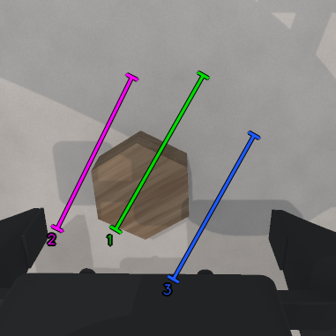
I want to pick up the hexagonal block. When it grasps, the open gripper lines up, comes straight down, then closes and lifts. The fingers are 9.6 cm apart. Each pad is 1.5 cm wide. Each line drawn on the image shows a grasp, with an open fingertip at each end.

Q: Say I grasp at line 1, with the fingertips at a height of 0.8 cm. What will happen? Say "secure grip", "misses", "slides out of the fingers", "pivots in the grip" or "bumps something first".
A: secure grip
